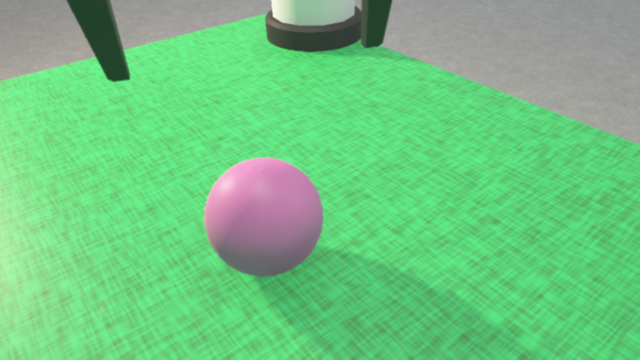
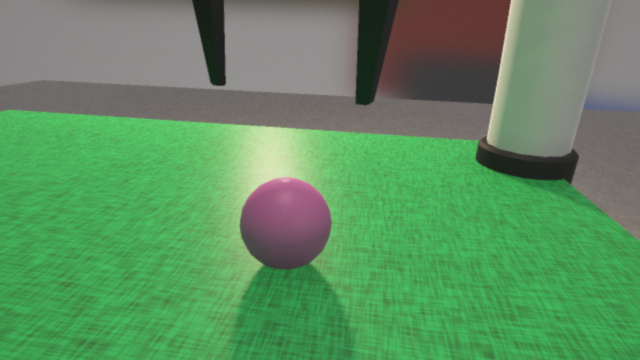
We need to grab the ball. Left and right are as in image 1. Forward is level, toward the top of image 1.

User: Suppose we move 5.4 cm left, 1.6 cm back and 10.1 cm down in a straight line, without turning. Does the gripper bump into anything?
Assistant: Yes
